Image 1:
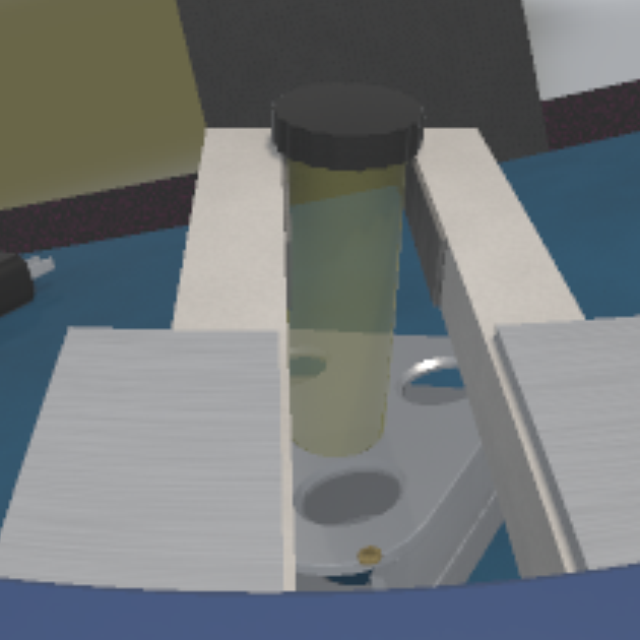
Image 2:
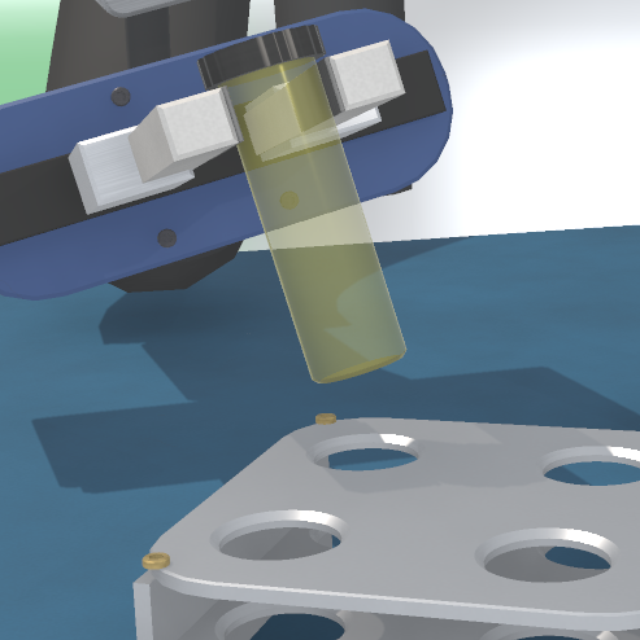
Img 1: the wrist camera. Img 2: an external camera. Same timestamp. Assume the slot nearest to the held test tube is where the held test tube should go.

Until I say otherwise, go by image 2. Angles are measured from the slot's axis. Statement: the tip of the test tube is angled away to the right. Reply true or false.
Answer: true
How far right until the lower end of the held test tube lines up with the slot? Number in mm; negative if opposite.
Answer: 0.4
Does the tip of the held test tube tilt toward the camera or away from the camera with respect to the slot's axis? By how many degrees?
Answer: Toward, 8°
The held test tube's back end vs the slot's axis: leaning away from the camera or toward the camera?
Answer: Away
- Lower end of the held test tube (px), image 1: [334, 427]
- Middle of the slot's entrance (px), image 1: [349, 490]
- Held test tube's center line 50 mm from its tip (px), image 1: [344, 208]
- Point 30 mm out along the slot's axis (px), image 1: [320, 370]
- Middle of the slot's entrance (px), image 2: [366, 451]
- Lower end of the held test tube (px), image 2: [360, 369]
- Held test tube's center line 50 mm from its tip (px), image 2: [285, 133]
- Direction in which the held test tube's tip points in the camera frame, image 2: [0.30, 0.95, 0.08]
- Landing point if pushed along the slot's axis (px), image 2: [363, 449]
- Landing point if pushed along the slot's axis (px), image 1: [350, 493]
